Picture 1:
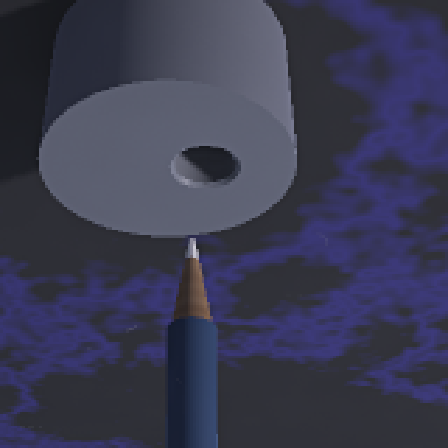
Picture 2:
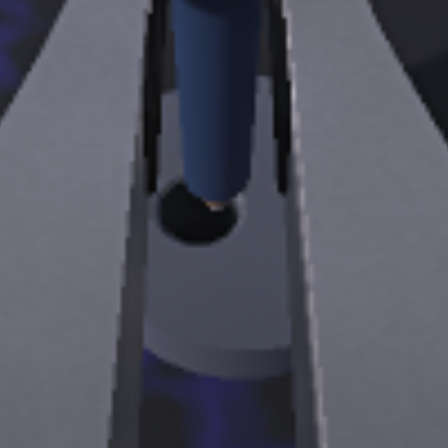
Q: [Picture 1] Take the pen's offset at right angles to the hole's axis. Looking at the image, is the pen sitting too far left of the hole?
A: Yes
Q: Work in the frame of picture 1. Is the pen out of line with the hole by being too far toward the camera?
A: Yes
